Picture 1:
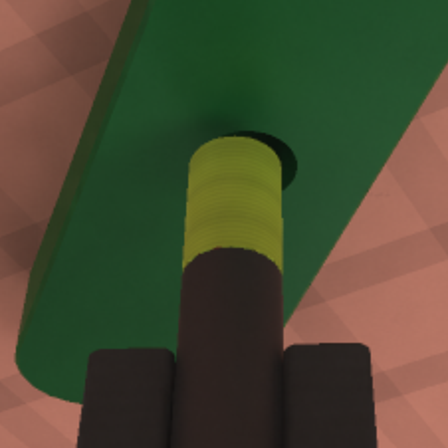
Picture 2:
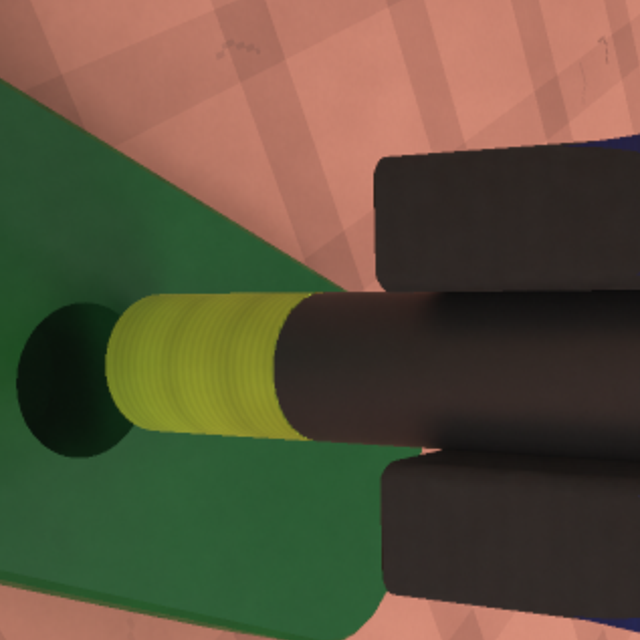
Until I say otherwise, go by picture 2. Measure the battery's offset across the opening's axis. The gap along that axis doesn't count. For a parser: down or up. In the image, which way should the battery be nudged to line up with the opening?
down
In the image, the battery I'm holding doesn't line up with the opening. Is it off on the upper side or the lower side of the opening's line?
upper
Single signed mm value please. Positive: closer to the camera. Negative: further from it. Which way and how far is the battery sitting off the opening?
-4
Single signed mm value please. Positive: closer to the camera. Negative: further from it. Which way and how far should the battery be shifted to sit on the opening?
4
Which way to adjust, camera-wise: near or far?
Near.
